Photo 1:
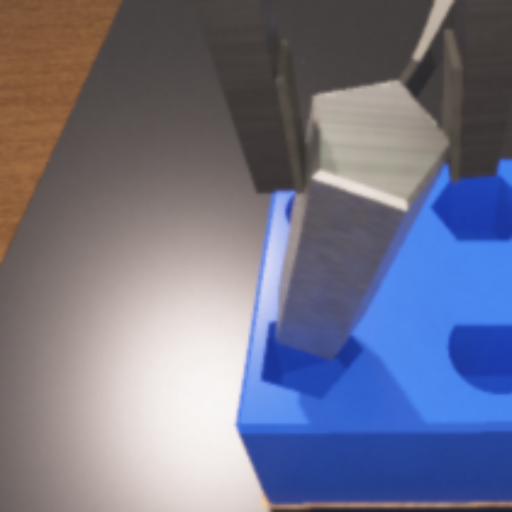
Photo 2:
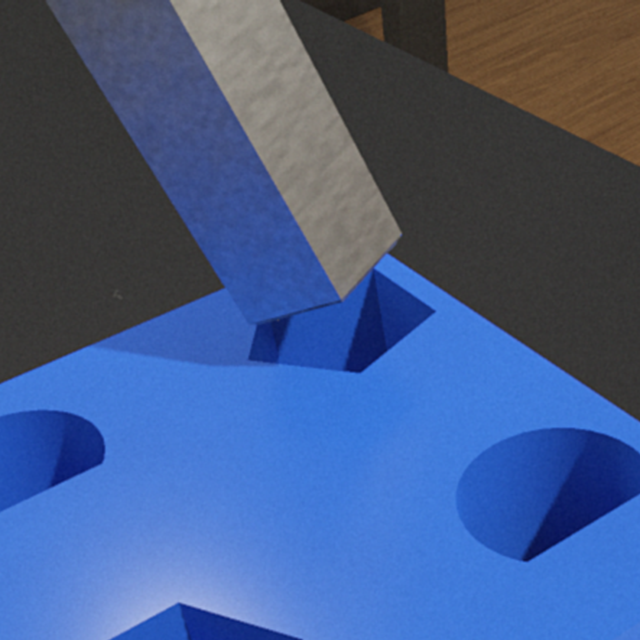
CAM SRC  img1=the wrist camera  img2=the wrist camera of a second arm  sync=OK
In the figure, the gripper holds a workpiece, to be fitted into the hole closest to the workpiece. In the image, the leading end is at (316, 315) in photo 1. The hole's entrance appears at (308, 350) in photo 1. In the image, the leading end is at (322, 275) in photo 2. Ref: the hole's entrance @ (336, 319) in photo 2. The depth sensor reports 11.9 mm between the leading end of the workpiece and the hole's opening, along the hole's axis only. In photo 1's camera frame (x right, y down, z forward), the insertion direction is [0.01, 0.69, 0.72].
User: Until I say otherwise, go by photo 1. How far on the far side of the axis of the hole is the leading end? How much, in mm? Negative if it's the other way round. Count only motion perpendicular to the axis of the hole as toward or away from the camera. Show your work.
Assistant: Photo 1: leading end at (316, 315), hole at (308, 350)
Photo 2: leading end at (322, 275), hole at (336, 319)
Let g be the gap along the axis, d the offset away from photo 1's camera, and s the offset to the right in photo 1
s ≈ 4.1 mm
In photo 1 it looks 9.1 mm out along the axis: 0.51 g + 0.86 d - 0.02 s = 9.1
In photo 2 it looks 7.1 mm out along the axis: 0.84 g - 0.41 d - 0.34 s = 7.1
Solving: g = 11.9 mm, d = 3.6 mm
Answer: 3.6
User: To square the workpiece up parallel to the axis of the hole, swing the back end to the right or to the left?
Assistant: left
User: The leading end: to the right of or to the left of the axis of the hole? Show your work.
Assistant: Leading end at (316, 315), hole at (308, 350)
Gap along the axis ≈ 11.9 mm
Pushed straight in, it lands at (320, 336)
Its miss has a component of 13.6 px to the right
Scale that way ≈ 3.31 px/mm
Offset = 13.6 / 3.31 = 4.1 mm
Answer: right
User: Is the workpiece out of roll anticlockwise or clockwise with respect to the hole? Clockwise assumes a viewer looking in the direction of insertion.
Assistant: anticlockwise
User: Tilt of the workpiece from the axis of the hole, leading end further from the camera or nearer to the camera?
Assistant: further
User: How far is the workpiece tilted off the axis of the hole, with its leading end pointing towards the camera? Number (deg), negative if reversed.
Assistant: -17
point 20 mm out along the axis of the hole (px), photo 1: (301, 313)
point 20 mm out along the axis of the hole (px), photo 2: (316, 212)
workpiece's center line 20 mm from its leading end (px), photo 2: (259, 166)
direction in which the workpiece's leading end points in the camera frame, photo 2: [0.42, 0.77, 0.48]
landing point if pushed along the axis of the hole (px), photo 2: (334, 338)
